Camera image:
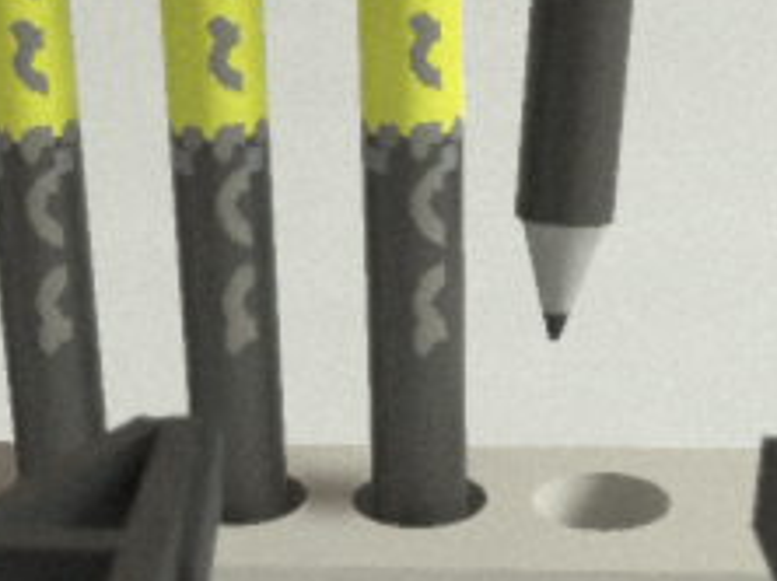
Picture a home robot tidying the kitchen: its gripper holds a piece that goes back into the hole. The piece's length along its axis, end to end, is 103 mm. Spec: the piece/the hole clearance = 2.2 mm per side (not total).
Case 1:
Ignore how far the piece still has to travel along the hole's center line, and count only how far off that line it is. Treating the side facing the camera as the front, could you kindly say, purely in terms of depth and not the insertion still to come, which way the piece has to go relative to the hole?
Toward the front
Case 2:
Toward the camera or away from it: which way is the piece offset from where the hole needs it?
Away
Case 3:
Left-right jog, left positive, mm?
-5 mm
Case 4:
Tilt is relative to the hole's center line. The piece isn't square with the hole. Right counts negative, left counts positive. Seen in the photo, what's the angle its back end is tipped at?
-4°
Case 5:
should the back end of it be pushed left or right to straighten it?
left
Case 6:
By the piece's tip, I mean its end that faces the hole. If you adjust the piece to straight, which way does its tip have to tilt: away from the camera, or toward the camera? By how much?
Away from the camera, 9 degrees
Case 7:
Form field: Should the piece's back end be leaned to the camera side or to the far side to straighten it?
The back end should be leaned 9° to the camera side.
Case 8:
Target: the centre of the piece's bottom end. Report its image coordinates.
(553, 340)
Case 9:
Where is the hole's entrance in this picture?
(601, 500)
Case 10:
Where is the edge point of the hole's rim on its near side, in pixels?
(601, 531)
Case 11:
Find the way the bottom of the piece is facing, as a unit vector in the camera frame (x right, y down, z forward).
[-0.04, 0.95, 0.30]
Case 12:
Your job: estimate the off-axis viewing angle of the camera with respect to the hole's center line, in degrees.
65
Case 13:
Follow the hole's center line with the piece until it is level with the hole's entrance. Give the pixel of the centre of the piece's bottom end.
(552, 491)
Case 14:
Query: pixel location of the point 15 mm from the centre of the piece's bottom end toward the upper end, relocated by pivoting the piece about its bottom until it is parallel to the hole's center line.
(554, 200)
